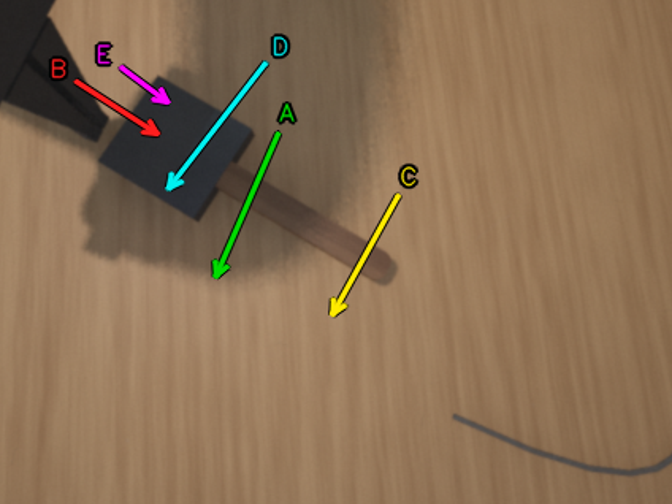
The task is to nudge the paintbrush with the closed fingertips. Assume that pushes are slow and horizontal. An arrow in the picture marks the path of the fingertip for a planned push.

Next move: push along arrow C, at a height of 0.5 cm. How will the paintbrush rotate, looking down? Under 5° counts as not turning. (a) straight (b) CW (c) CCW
b
